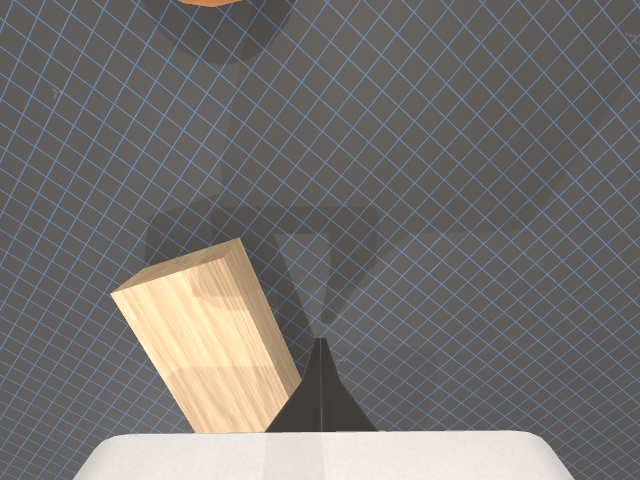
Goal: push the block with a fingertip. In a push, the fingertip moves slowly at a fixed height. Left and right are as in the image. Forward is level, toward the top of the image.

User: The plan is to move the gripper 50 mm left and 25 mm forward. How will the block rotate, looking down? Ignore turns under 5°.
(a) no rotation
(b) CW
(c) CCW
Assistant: c
